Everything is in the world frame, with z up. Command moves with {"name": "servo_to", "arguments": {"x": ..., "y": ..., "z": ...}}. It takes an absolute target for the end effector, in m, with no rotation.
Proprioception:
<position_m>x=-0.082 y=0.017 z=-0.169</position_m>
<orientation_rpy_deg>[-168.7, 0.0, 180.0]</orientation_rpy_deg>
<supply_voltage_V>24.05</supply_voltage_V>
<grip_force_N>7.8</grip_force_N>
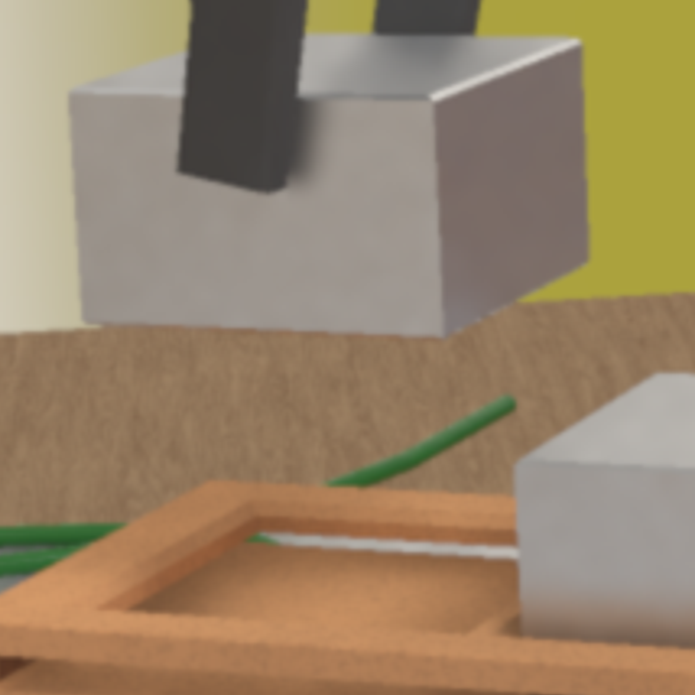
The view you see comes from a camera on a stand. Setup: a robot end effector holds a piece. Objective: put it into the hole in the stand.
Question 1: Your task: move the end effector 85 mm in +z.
{"name": "servo_to", "arguments": {"x": -0.082, "y": 0.017, "z": -0.084}}
